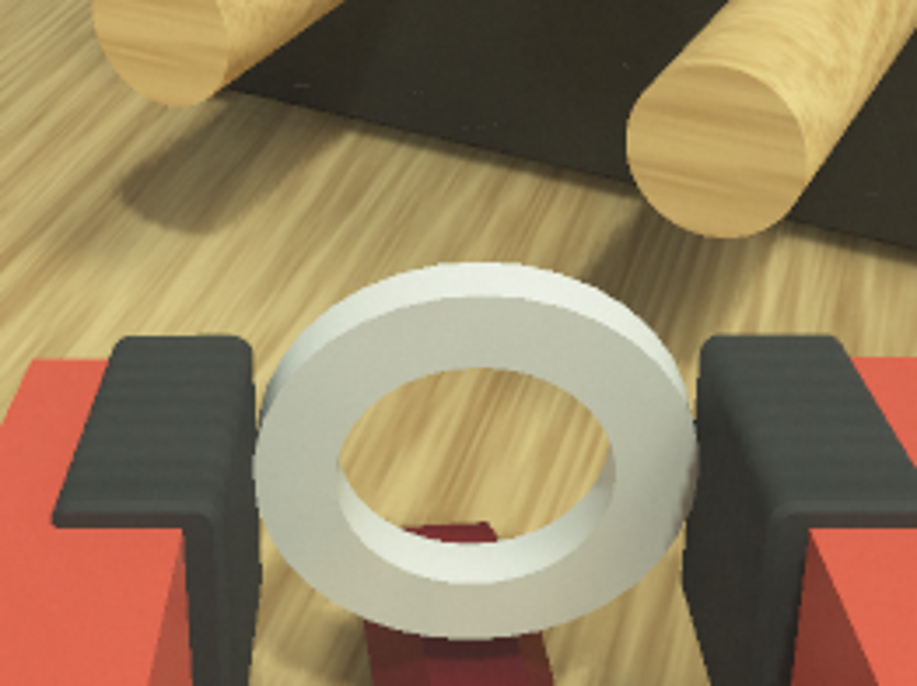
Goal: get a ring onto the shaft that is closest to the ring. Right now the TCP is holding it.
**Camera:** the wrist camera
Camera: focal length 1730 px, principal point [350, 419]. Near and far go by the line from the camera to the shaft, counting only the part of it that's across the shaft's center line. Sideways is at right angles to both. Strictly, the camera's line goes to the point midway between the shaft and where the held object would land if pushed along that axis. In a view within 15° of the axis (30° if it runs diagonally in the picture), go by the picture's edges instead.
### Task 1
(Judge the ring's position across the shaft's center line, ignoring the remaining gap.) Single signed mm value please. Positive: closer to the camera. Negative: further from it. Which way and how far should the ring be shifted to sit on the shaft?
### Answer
0.8
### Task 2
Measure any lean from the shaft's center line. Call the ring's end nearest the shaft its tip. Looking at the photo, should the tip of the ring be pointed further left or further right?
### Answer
It should be pointed further right.
